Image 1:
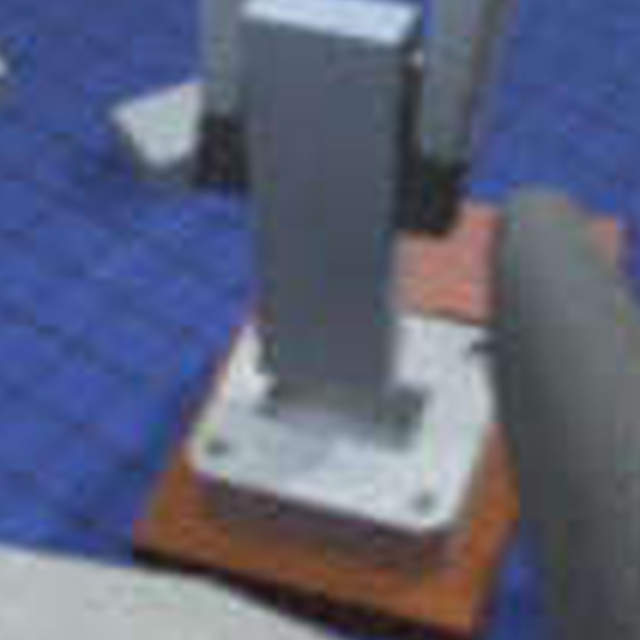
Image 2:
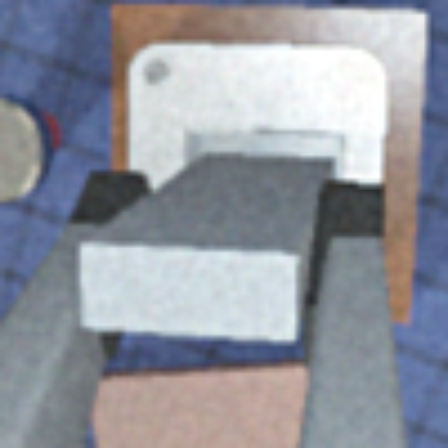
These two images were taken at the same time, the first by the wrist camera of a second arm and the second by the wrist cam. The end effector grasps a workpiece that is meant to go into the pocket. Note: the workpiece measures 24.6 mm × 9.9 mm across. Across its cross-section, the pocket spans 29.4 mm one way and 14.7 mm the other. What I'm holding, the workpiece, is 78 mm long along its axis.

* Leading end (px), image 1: (329, 369)
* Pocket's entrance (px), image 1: (339, 400)
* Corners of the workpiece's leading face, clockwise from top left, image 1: (275, 336), (402, 366), (386, 404), (256, 373)
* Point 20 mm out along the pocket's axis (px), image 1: (340, 324)
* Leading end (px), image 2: (269, 180)
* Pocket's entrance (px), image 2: (263, 172)
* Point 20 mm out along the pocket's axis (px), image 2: (249, 189)
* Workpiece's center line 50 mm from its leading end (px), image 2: (226, 238)
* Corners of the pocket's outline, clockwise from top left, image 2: (190, 132), (340, 138), (337, 212), (189, 205)
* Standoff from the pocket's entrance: 7.3 mm
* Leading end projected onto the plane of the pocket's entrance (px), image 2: (274, 174)
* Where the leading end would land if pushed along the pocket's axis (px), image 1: (329, 396)
